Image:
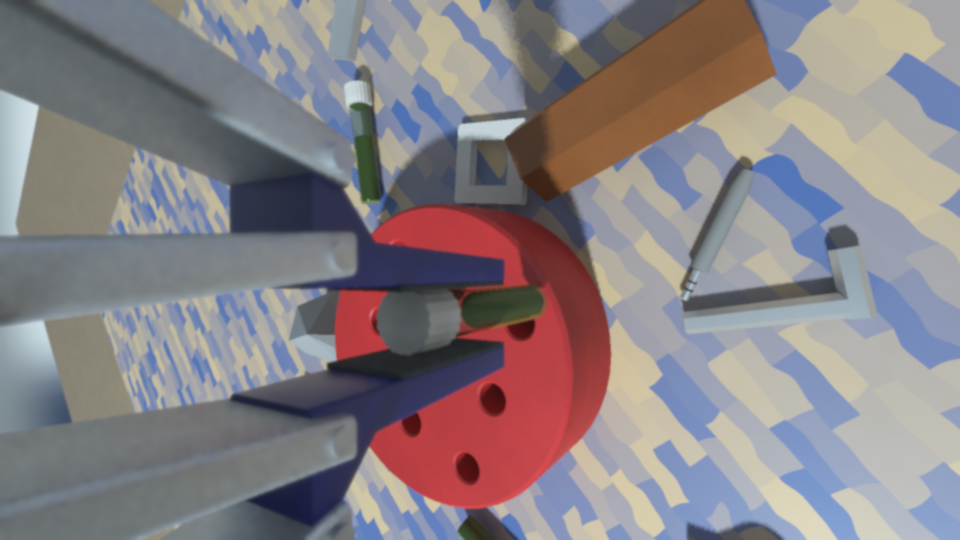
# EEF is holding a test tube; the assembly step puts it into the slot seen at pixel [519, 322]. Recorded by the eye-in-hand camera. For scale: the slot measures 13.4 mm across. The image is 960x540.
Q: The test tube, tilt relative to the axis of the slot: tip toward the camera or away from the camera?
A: away

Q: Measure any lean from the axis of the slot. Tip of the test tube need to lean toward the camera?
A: Yes

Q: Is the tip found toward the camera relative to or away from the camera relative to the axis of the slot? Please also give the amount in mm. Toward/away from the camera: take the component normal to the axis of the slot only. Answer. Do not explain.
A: toward, 13.5 mm

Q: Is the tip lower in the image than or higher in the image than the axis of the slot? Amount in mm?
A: higher, 6.7 mm

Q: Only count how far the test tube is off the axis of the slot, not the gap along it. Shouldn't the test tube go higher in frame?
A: No

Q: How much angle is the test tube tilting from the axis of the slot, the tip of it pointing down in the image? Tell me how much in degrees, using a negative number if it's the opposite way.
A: 1

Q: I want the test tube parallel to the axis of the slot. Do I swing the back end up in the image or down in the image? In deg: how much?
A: down, 1°
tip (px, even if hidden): (532, 301)
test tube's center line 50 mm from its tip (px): (460, 312)
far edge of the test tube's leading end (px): (518, 305)
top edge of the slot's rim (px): (514, 306)
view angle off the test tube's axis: 24°
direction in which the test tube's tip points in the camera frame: [0.50, 0.00, 0.87]
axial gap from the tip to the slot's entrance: 9.6 mm
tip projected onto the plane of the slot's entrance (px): (543, 299)
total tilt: 5°
